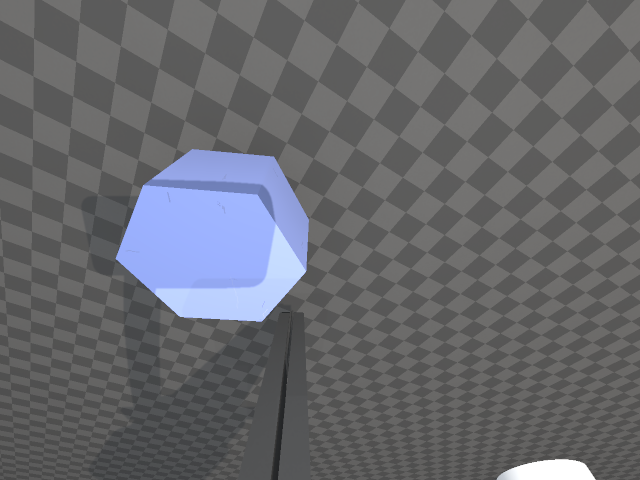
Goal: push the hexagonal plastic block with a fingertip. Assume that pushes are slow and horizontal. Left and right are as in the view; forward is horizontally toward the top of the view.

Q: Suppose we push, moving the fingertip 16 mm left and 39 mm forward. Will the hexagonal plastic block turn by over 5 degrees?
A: No

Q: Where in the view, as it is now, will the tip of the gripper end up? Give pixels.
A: (247, 256)
